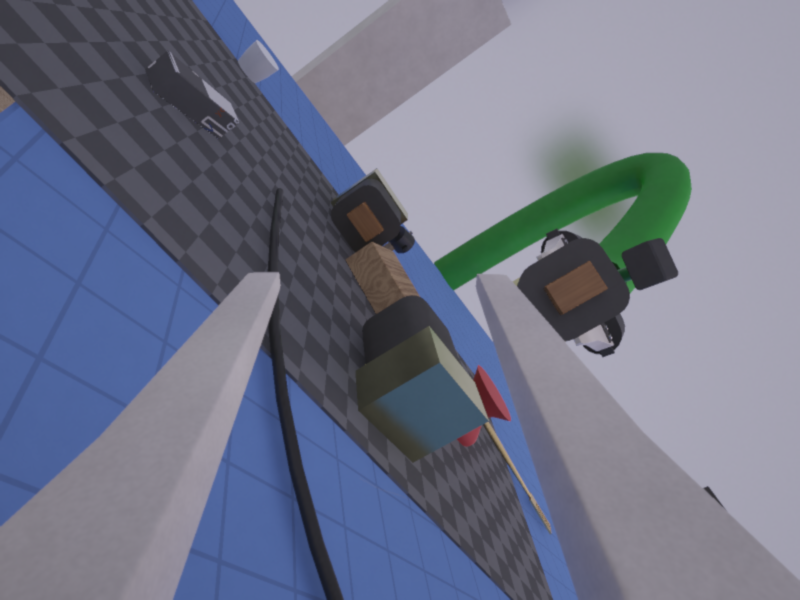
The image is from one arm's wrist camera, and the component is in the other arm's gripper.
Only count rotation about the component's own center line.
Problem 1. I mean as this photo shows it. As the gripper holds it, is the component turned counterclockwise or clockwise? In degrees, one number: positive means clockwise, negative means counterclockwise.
-7
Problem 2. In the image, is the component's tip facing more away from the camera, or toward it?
toward
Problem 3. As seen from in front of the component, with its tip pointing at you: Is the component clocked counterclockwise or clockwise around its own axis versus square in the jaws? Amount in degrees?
counterclockwise, 7 degrees
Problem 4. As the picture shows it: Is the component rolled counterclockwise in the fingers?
yes
